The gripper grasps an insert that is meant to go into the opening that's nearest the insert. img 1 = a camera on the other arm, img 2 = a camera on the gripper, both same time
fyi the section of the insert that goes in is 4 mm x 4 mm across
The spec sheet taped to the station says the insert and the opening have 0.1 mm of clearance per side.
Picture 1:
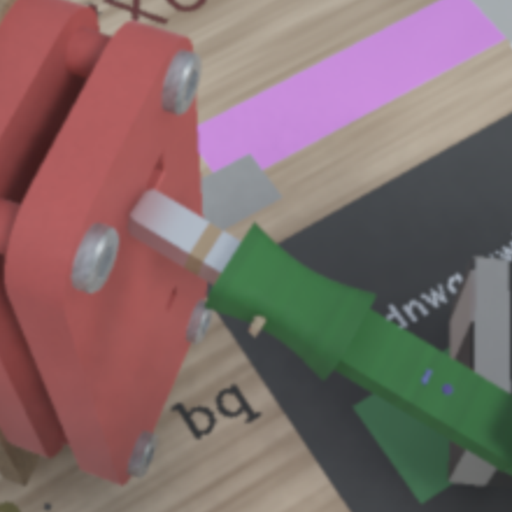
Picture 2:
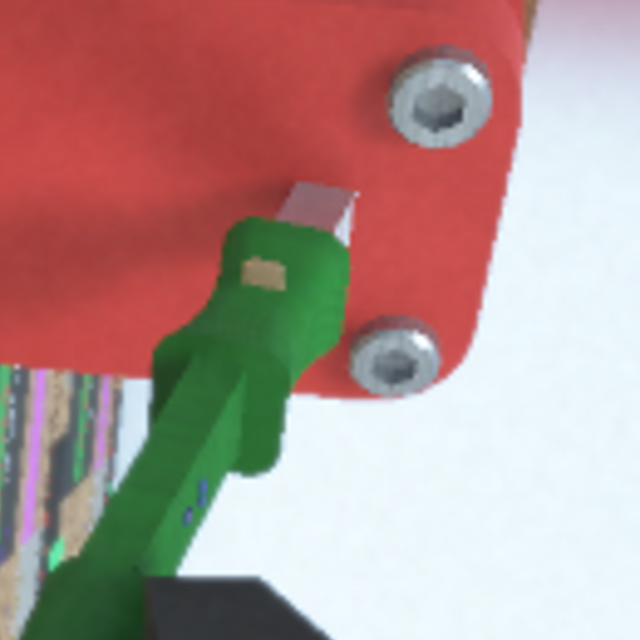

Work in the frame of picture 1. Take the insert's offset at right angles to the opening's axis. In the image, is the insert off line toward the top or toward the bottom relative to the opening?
Toward the bottom

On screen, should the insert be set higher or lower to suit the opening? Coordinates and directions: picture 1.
higher

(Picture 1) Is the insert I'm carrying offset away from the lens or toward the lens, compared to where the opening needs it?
It's offset toward the lens.

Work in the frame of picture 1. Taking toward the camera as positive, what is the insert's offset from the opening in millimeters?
6.1 mm

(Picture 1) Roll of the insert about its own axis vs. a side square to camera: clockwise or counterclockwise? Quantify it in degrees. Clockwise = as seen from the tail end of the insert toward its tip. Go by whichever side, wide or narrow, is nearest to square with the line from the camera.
Can't tell exactly from this view: probably between 48° clockwise and 20° clockwise. A closer look or another angle would help.

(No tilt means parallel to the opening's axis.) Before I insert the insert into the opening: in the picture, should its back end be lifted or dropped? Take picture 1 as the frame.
Lifted

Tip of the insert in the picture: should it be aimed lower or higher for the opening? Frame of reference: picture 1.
lower
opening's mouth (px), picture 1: [156, 177]
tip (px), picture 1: [136, 209]
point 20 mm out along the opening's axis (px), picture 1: [330, 235]
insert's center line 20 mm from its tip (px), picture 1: [302, 309]
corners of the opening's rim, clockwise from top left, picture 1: [162, 151], [165, 171], [149, 203], [147, 183]
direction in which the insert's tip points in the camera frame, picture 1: [-0.85, -0.51, 0.08]
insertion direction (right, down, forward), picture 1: [-0.93, -0.31, 0.18]
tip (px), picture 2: [326, 208]
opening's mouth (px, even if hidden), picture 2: [266, 268]
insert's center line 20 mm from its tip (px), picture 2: [243, 357]
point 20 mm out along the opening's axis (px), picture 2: [234, 463]
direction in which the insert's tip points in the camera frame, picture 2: [0.37, -0.64, 0.68]
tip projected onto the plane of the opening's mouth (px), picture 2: [327, 202]
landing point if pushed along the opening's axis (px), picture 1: [131, 207]
